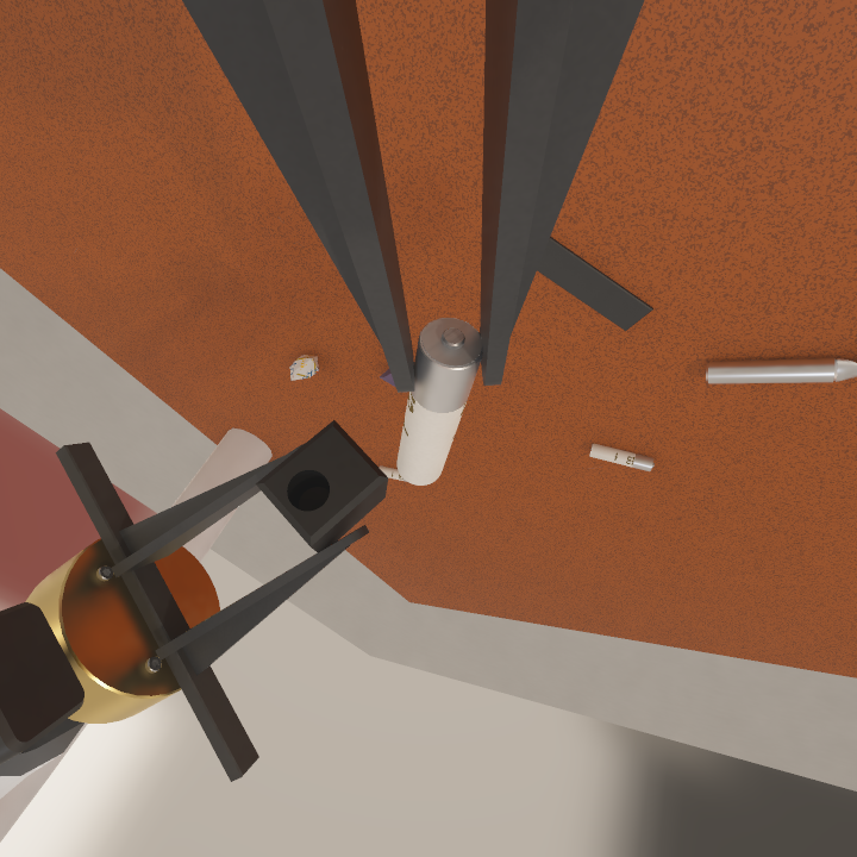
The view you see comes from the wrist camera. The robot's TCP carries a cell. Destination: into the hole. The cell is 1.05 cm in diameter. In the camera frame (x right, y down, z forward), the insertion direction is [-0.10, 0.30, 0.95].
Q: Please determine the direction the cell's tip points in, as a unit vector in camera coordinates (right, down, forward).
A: [-0.13, 0.50, 0.86]

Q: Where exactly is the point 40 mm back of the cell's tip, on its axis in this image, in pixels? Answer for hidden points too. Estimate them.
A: (448, 357)

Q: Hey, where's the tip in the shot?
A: (419, 465)

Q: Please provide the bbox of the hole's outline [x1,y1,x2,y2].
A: [287, 469, 329, 511]

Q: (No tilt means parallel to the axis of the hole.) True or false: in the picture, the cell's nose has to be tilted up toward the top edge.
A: True

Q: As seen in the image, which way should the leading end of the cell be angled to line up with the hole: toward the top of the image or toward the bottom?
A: top

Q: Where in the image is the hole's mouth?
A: (308, 490)

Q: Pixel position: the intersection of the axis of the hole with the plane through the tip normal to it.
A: (296, 470)

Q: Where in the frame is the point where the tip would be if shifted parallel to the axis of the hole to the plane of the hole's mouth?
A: (412, 485)

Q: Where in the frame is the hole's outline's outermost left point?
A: (287, 489)

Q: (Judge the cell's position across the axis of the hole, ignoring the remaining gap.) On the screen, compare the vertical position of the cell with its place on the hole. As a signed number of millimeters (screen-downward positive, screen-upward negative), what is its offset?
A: -1.9 mm

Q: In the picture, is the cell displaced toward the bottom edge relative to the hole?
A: No

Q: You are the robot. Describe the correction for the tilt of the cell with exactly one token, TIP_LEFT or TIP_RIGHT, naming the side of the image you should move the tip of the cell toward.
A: TIP_RIGHT

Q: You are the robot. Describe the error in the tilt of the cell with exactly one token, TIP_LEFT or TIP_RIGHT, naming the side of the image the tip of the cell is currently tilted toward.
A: TIP_LEFT

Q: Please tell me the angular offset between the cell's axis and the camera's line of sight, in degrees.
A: 27°

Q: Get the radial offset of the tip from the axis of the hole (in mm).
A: 27.4 mm
